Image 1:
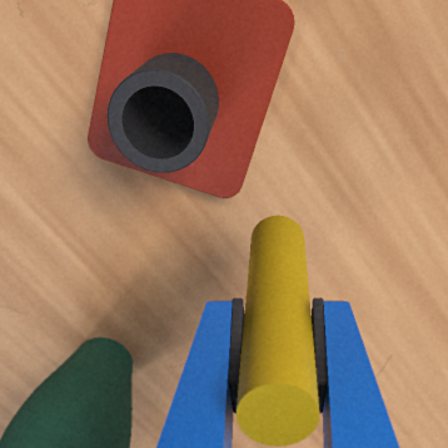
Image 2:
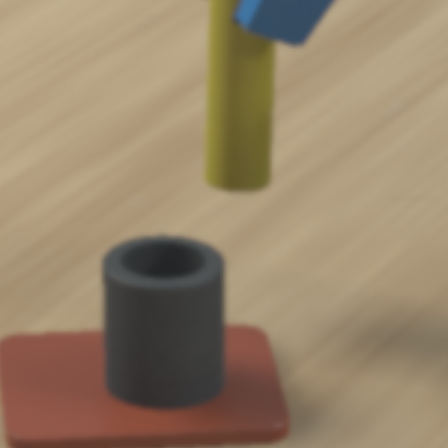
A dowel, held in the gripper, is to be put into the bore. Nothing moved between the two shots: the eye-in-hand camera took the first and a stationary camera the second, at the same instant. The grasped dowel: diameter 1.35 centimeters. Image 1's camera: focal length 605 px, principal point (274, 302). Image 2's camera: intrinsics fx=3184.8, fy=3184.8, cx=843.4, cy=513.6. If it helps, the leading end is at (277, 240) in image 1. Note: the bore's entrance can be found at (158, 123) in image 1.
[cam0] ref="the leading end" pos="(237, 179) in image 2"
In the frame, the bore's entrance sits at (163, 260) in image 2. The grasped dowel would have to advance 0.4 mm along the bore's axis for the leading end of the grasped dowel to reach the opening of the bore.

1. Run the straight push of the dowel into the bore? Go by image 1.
No. Move the dowel 34 mm left and 20 mm towards the camera. Then guide it straight in.
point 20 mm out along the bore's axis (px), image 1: (140, 147)
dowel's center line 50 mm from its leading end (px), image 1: (277, 362)
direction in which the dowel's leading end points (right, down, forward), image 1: [0.00, -0.53, 0.85]
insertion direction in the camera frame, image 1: [0.01, -0.50, 0.87]
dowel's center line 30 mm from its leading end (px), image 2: (242, 40)
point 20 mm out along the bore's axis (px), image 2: (162, 165)
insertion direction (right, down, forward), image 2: [-0.09, 0.86, 0.50]
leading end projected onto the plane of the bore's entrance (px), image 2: (237, 181)
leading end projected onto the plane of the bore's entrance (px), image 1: (277, 239)
